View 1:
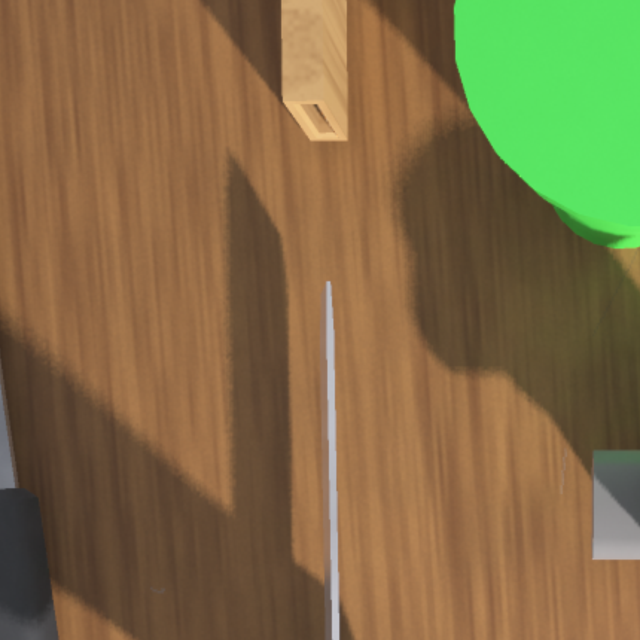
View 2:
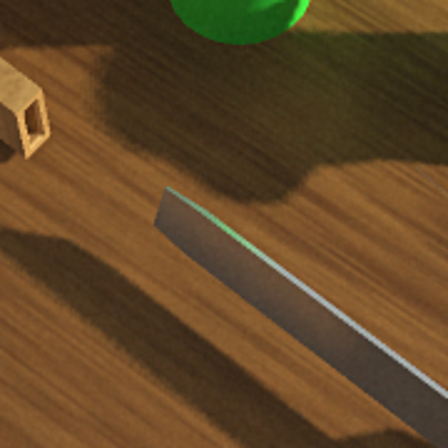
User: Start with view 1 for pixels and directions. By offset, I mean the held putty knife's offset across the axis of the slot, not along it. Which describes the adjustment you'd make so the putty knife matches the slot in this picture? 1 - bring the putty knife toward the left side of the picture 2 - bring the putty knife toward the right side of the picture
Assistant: 1

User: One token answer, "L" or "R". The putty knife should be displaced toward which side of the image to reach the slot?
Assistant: L

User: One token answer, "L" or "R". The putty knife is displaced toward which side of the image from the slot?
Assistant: R

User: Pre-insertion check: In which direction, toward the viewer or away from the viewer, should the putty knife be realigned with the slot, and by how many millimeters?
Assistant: Away from the viewer, 3 mm

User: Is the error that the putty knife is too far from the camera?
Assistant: No
